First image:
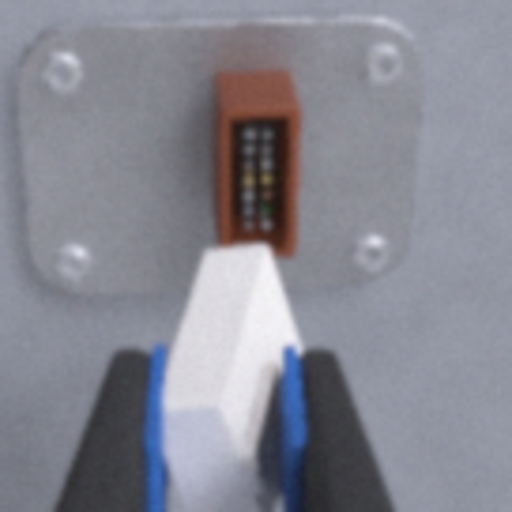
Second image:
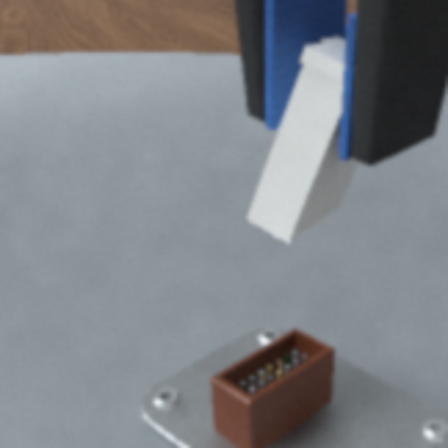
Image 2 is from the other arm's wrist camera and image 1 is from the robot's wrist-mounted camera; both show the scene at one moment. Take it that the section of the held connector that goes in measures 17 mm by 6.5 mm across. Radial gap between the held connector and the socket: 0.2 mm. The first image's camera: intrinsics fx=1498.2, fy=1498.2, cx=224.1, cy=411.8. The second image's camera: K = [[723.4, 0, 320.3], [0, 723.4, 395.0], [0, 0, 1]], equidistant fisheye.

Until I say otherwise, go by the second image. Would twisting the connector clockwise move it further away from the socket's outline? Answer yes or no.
No
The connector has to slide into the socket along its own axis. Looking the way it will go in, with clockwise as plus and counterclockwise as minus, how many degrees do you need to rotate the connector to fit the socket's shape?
+16°
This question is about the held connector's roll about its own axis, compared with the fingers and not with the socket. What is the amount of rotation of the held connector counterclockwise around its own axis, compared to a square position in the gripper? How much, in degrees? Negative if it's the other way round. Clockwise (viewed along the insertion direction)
+16
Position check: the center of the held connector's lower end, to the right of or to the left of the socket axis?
right
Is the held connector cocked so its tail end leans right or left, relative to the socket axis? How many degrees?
right, 18°
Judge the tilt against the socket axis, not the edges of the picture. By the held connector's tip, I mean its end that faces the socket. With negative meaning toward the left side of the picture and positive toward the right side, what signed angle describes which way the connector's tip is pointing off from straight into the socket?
-18°
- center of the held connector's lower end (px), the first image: (258, 310)
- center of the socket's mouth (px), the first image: (259, 186)
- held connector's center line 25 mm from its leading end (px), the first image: (211, 481)
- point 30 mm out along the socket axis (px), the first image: (287, 316)
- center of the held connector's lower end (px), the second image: (295, 214)
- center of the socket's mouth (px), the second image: (274, 362)
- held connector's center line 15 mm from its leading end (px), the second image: (333, 120)
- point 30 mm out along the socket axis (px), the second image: (275, 187)
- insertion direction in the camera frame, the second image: [-0.04, 0.78, 0.63]
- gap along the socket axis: 26 mm
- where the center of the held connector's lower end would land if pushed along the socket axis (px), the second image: (291, 365)
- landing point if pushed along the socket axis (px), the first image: (237, 197)
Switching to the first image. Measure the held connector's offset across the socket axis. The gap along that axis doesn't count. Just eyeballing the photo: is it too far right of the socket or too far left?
It's too far left.
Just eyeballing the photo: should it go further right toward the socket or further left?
It should go further right.
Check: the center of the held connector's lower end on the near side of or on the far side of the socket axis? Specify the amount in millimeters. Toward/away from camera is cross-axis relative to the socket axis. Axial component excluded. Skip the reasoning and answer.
far side, 1 mm
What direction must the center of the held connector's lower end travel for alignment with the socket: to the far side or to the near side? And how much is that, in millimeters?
near side, 1 mm
